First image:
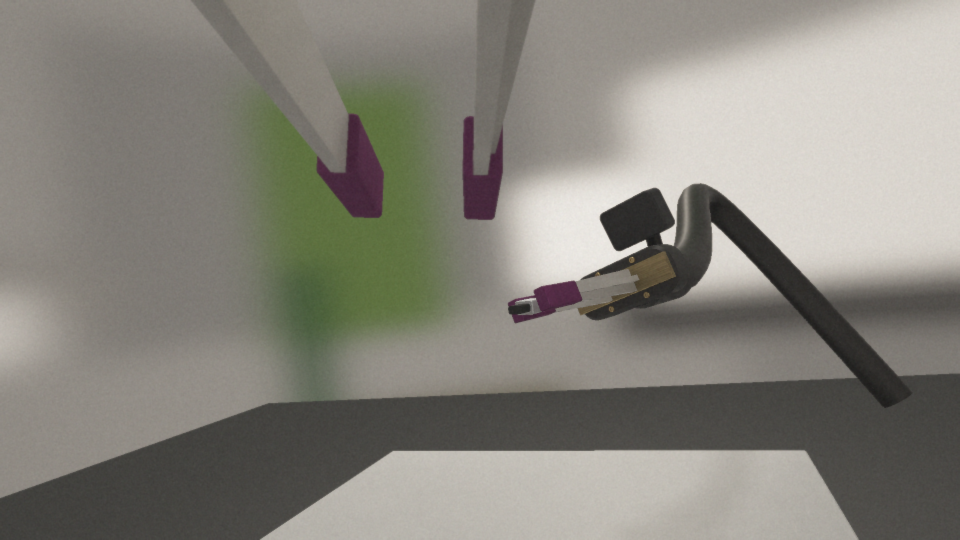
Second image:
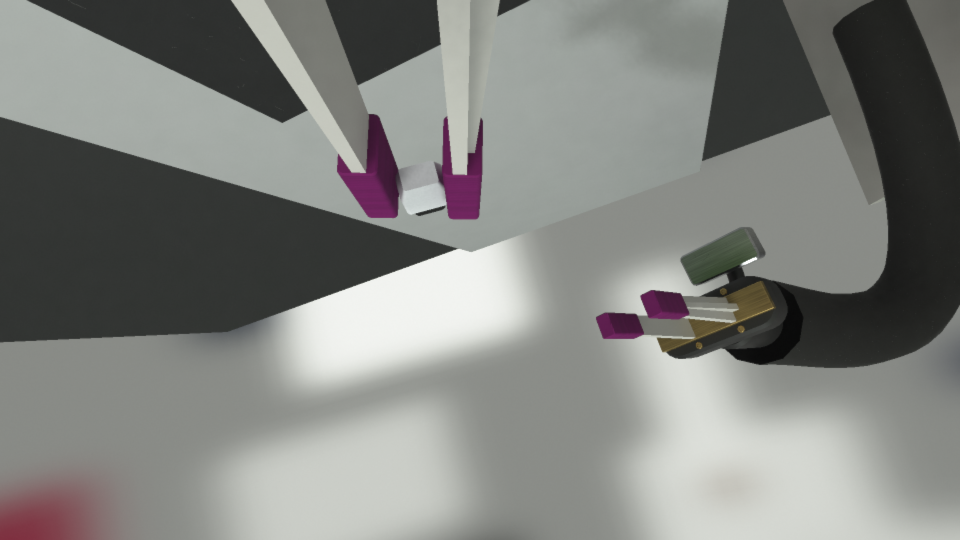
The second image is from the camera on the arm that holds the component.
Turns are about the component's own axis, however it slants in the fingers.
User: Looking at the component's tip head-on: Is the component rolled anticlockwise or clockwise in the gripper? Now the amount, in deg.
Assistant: 16° clockwise
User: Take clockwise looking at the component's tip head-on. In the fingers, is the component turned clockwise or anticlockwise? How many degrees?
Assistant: 16° clockwise
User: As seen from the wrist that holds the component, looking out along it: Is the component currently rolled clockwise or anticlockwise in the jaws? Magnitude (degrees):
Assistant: 16° anticlockwise
